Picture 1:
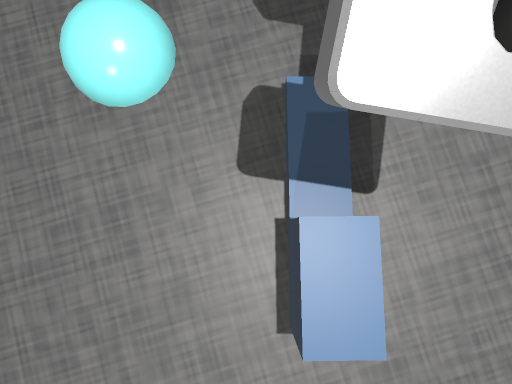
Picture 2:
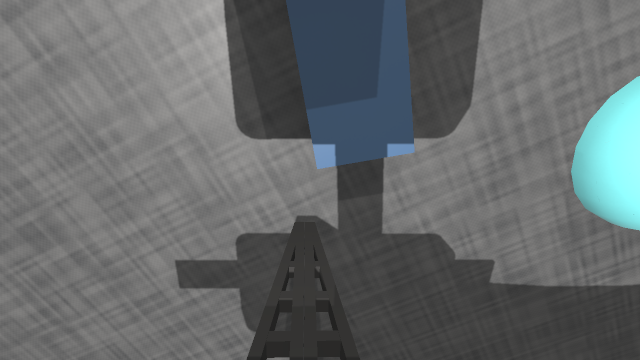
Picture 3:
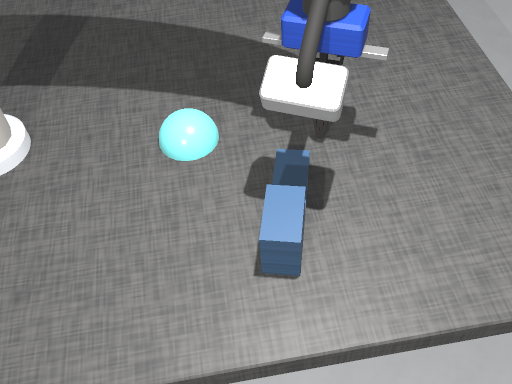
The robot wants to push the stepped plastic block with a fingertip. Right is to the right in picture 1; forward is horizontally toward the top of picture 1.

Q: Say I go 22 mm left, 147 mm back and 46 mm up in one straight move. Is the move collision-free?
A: No
